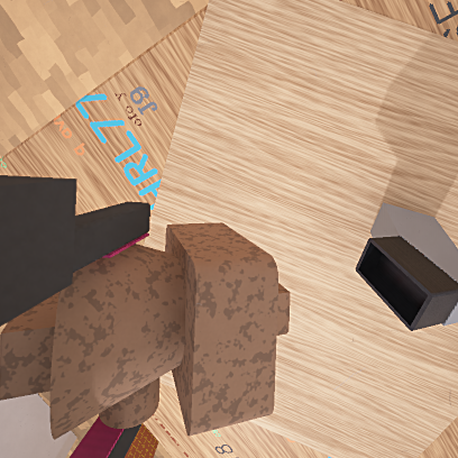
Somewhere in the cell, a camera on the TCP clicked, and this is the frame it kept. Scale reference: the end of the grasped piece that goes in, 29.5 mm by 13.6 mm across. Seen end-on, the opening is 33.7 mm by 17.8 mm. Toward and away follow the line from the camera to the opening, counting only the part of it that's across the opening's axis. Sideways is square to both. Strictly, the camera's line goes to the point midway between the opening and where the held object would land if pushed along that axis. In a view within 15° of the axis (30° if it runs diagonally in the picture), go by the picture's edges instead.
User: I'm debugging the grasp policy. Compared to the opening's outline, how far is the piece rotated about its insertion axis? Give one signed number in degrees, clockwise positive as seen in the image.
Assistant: -24.8°
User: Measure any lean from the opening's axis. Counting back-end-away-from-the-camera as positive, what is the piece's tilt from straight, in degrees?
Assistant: 4.2 degrees
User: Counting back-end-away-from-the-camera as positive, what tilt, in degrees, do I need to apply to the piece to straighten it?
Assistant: -4.2 degrees
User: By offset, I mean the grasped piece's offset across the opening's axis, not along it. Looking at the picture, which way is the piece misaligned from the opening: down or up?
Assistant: Up
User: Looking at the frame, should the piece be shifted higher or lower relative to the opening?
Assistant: Lower
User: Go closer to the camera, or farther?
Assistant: Farther.
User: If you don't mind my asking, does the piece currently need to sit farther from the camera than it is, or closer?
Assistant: farther
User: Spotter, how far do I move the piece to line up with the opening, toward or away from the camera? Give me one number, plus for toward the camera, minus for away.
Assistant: -3.0 mm
